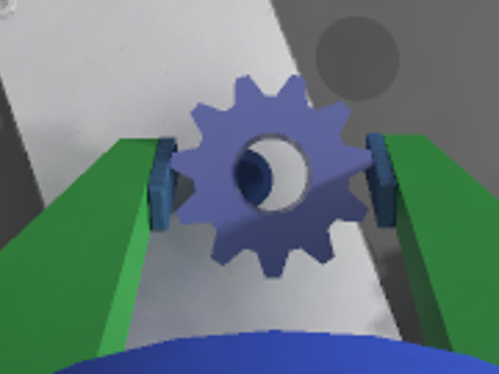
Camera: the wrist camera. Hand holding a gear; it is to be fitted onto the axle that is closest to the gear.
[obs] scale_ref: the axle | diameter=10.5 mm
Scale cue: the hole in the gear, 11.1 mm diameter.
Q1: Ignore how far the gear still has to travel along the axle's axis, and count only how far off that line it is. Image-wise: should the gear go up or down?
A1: Down
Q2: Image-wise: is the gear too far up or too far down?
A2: Too far up
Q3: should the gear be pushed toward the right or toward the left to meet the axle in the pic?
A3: toward the left
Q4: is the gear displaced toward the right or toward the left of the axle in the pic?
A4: toward the right
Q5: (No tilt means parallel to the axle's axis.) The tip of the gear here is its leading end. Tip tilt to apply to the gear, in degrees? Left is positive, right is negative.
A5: +9°
